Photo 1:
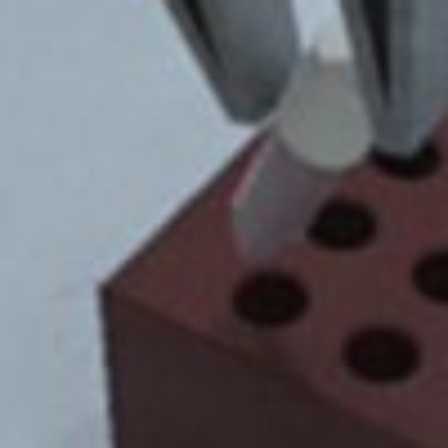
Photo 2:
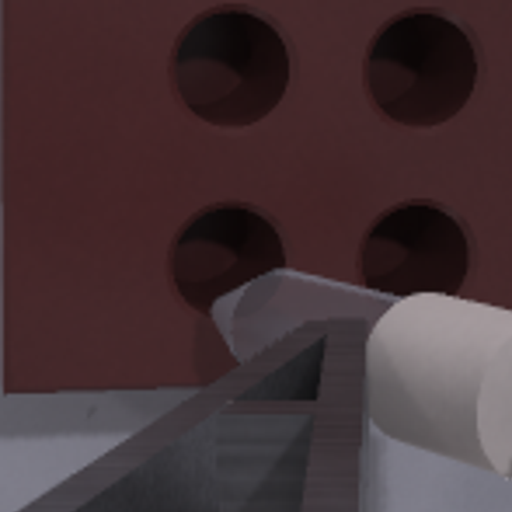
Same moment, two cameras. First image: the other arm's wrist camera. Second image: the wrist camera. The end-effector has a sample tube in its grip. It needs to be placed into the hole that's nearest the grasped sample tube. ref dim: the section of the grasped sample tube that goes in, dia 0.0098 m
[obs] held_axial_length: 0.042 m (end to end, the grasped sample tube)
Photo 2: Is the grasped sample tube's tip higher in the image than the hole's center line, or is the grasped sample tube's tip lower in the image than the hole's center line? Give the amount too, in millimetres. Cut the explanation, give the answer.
2 mm lower
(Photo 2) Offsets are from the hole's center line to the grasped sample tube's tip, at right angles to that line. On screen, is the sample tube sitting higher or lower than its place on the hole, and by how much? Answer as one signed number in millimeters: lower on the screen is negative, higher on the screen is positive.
-2 mm
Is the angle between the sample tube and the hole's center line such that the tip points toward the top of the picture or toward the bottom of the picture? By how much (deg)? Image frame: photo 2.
1.1° down
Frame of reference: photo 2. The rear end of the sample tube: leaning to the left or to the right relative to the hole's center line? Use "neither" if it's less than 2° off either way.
Right
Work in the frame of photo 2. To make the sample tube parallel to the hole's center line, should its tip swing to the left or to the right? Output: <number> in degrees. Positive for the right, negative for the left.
21.8
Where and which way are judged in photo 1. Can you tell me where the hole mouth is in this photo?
(270, 296)
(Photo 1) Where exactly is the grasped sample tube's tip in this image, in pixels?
(246, 253)
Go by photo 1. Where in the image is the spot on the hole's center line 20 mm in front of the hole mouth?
(271, 185)
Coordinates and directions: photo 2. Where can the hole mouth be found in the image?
(230, 265)
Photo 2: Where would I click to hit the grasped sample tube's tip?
(223, 310)
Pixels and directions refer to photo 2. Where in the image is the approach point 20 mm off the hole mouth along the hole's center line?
(277, 311)
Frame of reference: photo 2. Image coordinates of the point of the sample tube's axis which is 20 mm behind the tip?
(358, 349)
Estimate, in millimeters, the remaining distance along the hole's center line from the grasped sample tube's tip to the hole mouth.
8 mm
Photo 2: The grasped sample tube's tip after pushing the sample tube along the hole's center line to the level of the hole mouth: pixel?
(205, 290)
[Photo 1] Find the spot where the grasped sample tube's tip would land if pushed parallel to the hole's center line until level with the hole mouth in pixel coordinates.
(246, 299)
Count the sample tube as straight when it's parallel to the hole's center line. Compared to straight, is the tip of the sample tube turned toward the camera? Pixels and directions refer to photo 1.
No
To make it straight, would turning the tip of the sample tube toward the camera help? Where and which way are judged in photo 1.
Yes
